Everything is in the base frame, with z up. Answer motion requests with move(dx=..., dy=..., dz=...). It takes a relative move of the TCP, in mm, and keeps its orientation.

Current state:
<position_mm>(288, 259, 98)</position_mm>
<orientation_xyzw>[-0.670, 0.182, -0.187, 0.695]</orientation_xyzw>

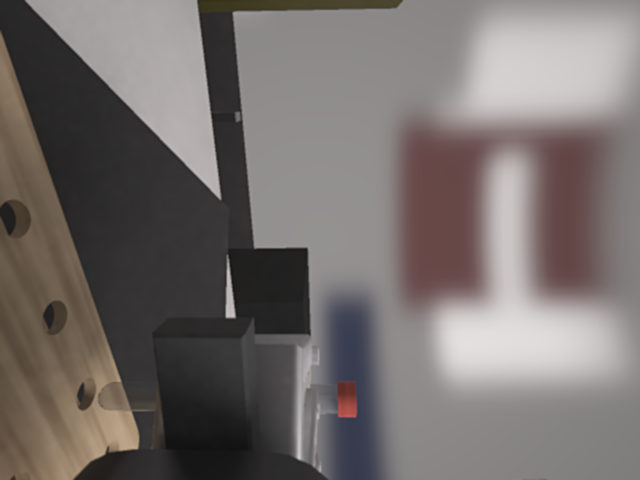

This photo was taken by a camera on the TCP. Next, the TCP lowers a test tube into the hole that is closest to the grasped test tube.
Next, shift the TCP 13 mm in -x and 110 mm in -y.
move(dx=-13, dy=-110, dz=0)
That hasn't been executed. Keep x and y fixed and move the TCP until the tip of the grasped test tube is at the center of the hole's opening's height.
move(dx=0, dy=0, dz=-8)
